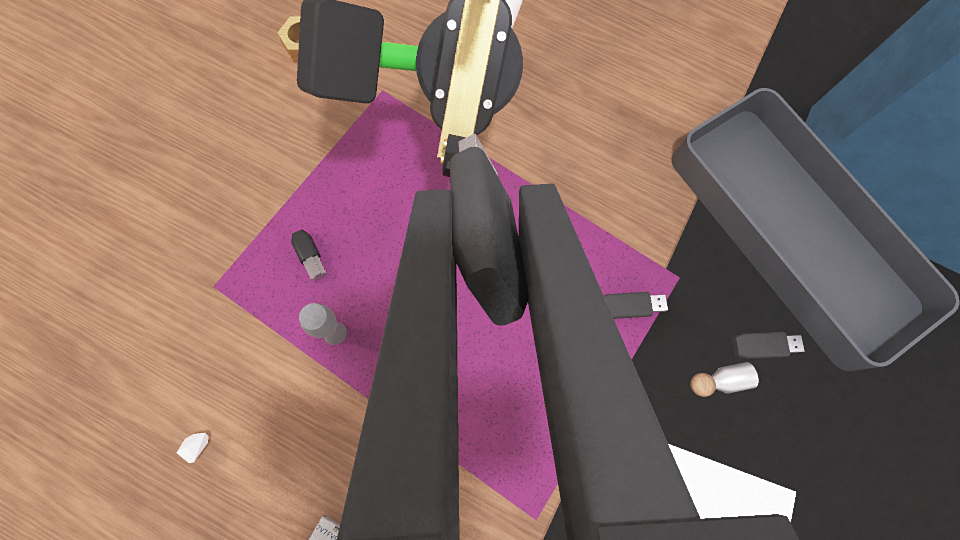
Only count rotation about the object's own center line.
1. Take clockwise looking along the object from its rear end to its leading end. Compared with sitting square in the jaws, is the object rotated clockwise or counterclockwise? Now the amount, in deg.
counterclockwise, 25 deg

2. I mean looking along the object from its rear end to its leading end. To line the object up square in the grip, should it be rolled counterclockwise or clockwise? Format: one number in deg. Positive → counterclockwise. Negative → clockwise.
-25

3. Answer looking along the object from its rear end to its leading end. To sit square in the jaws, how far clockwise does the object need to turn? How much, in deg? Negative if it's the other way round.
25

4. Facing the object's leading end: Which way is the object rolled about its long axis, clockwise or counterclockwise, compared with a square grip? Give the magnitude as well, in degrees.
clockwise, 25 deg
